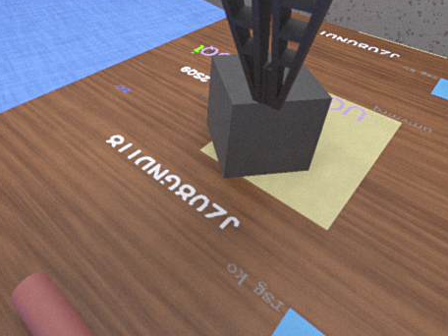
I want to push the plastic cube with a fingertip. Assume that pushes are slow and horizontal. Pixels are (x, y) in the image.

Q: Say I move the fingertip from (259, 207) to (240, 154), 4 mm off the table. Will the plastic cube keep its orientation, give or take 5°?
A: No.
